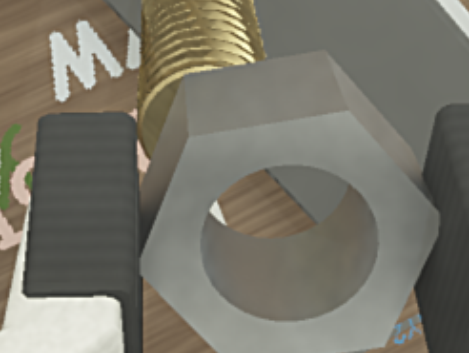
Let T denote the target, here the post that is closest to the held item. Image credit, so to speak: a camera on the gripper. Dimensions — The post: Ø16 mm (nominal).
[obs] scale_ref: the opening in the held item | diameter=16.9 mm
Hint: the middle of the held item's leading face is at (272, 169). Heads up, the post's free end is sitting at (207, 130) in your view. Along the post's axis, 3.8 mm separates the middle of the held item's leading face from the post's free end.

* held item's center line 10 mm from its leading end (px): (284, 222)
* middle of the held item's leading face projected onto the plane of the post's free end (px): (269, 149)
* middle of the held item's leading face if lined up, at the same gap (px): (209, 149)

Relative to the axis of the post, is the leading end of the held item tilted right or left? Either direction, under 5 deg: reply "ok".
ok

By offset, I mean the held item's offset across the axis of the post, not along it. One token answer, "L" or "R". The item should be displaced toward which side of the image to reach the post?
L

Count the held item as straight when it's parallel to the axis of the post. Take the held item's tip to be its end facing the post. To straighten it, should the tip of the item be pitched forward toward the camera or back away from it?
The tip should be pitched forward toward the camera.

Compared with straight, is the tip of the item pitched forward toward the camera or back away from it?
The tip is pitched back away from the camera.

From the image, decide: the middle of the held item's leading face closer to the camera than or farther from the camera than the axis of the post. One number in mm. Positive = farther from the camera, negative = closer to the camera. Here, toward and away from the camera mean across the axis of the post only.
3.3

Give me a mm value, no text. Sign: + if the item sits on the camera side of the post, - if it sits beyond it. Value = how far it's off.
-3.3
